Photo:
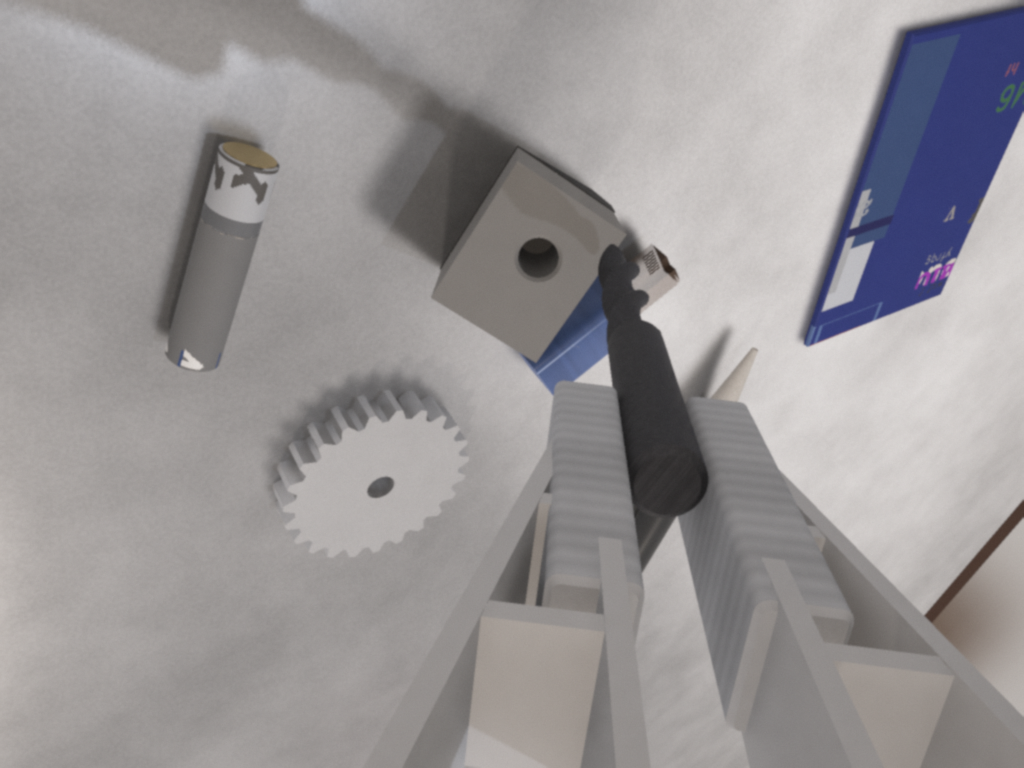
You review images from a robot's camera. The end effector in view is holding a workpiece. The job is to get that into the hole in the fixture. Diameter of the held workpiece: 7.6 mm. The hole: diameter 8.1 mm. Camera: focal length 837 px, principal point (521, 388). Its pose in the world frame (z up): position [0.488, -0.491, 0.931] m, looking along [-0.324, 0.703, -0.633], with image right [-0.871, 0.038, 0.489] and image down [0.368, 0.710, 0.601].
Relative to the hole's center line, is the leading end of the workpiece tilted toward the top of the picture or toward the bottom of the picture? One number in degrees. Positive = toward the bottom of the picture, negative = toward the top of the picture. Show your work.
Leading end at (616, 262)
50 mm back along its center line: (635, 346)
If it were straight, that would be at (656, 349)
The difference has a component of 2.9 px toward the top of the picture
At about 7.01 px/mm, that's 2.9 / 7.01 = 0.4 mm
Its rear end leans asin(0.4 / 50) = 0° that way
Answer: 0
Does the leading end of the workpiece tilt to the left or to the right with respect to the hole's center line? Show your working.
Leading end at (616, 262)
50 mm back along its center line: (635, 346)
If it were straight, that would be at (656, 349)
The difference has a component of 20.8 px to the left
At about 7.4 px/mm, that's 20.8 / 7.4 = 2.8 mm
Its rear end leans asin(2.8 / 50) = 3° that way, so its leading end points to the right
Answer: Right
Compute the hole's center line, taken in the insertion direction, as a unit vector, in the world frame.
[-0.44, 0.39, -0.81]
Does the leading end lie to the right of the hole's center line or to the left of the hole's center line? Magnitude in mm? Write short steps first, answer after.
Leading end at (616, 262), hole at (538, 258)
Gap along the axis ≈ 6.5 mm
Pushed straight in, it lands at (613, 255)
Its miss has a component of 74.7 px to the right
Scale that way ≈ 5.05 px/mm
Offset = 74.7 / 5.05 = 14.8 mm
Answer: 14.8 mm right
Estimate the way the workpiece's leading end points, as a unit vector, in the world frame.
[-0.48, 0.40, -0.78]
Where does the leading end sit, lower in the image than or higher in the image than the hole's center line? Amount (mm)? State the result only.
0.8 mm higher
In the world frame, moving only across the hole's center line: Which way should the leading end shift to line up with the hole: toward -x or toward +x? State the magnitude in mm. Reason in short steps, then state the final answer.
Move to the right ≈ -14.8 mm, along [-0.87, 0.04, 0.49]
Move toward the bottom of the picture ≈ 0.8 mm, along [0.22, 0.92, 0.32]
x: -14.8 × -0.87 + 0.8 × 0.22 = 13.1 mm
Answer: 13.1 mm +x
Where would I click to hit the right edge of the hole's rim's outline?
(558, 258)
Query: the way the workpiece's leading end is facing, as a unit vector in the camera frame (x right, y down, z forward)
[0.05, -0.37, 0.93]
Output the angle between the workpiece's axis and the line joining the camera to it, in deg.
13
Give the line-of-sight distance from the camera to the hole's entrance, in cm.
16.8 cm
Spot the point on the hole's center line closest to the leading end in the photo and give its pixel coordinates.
(539, 266)
